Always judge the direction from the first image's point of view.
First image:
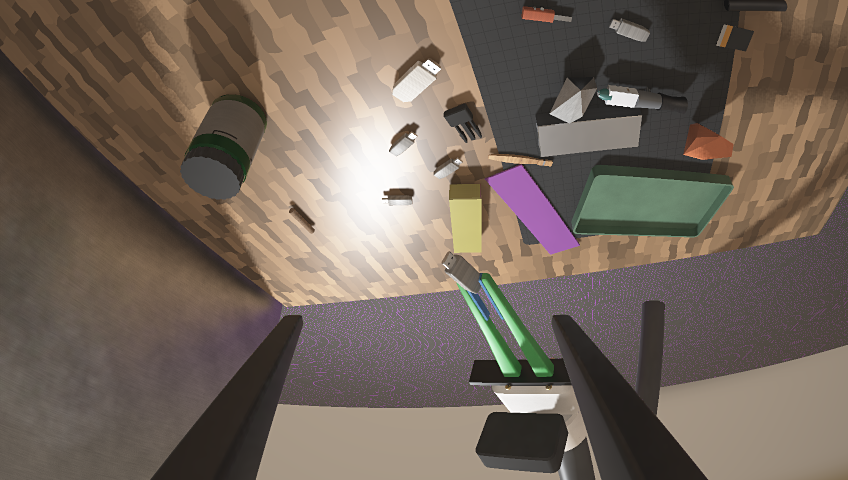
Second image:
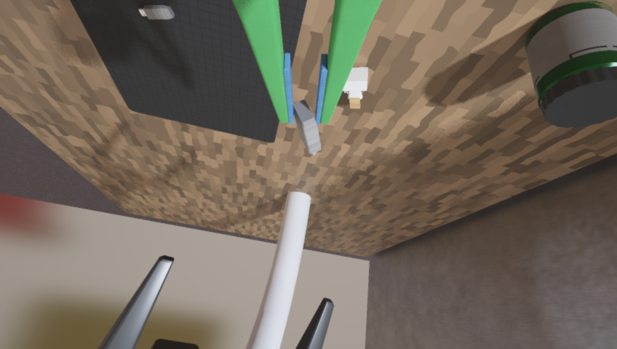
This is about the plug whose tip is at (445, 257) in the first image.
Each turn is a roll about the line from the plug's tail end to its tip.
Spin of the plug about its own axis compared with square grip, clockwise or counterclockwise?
clockwise
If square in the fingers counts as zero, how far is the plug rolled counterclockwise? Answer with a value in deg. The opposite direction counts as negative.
-25
